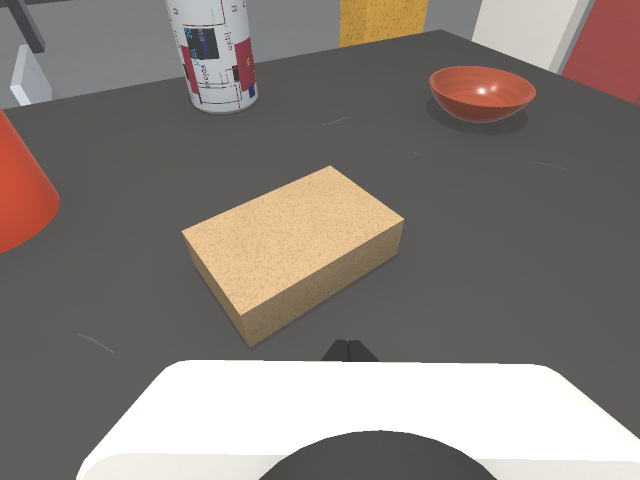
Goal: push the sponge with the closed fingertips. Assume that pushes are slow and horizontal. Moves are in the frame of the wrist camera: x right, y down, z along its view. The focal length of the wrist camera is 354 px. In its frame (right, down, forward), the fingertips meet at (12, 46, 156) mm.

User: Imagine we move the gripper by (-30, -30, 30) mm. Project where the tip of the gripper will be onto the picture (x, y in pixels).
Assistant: (284, 270)

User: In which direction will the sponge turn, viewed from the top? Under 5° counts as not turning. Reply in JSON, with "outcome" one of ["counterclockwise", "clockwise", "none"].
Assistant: {"outcome": "clockwise"}
